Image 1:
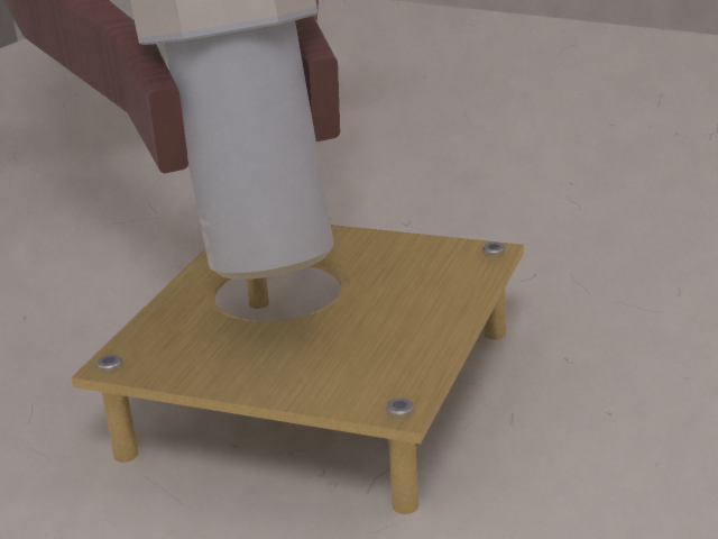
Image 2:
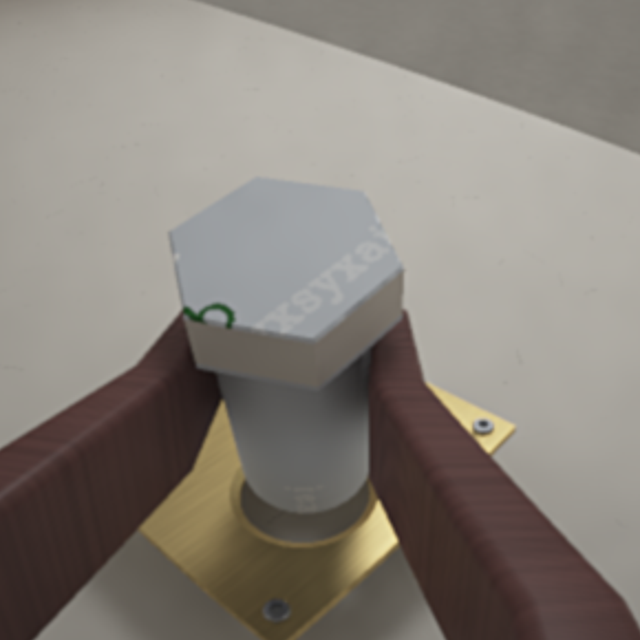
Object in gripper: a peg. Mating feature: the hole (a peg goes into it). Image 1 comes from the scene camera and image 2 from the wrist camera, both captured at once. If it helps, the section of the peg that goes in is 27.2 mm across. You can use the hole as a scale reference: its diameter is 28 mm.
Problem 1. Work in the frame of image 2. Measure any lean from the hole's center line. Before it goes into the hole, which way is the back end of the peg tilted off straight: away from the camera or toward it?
The back end is tilted 14° toward the camera.
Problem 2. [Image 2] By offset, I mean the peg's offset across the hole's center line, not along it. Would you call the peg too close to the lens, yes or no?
No
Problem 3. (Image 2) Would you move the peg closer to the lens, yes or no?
Yes
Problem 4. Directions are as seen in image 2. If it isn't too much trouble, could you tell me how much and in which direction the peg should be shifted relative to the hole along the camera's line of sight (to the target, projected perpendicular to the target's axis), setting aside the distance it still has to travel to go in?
2 mm toward the camera
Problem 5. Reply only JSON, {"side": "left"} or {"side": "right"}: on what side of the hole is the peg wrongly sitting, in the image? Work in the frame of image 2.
{"side": "right"}
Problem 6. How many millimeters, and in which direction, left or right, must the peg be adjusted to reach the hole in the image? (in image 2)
1 mm, left
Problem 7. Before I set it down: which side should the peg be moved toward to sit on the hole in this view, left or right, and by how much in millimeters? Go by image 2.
Left, 1 millimeter
